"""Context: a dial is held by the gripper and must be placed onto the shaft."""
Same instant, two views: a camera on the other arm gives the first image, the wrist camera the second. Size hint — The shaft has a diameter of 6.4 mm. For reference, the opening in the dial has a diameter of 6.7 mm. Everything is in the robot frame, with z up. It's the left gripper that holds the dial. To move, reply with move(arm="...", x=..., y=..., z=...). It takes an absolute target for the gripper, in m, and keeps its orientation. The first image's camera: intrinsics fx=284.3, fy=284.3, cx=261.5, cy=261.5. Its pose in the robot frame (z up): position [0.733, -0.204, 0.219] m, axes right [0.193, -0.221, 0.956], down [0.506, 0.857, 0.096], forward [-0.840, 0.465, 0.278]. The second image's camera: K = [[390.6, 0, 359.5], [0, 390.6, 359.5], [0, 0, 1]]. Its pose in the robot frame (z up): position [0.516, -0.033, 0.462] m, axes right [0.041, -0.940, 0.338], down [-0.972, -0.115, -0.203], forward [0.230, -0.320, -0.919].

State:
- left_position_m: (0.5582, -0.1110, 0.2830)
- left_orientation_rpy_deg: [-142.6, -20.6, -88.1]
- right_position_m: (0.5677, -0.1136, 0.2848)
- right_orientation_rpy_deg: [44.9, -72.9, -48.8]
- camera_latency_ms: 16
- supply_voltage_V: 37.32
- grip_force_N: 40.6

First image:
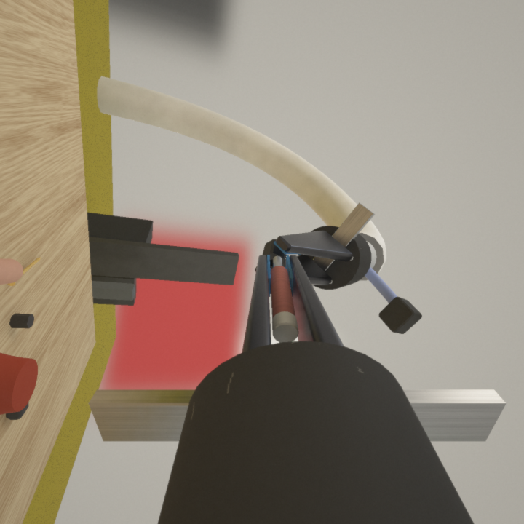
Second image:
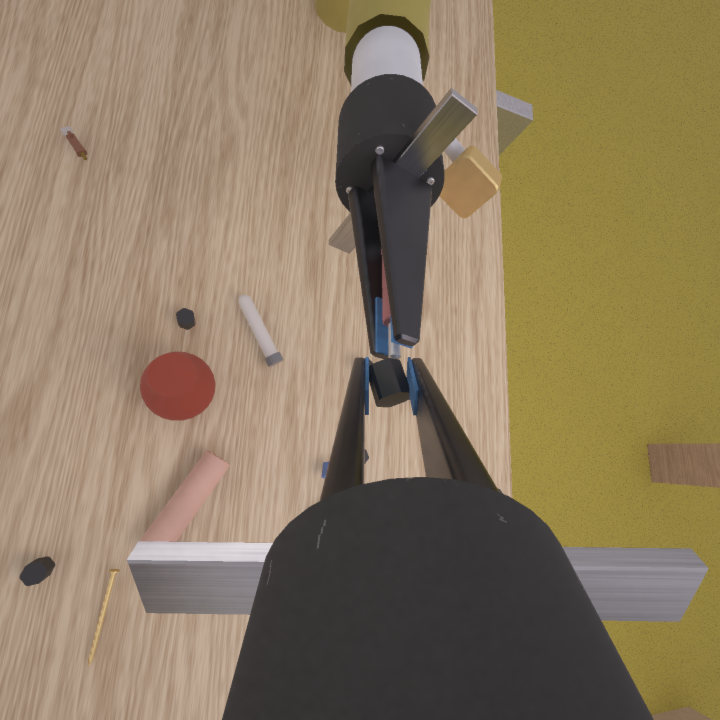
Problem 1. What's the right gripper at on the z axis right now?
0.2848 m
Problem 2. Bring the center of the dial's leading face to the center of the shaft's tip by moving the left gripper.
move(arm="left", x=0.5623, y=-0.1168, z=0.2840)
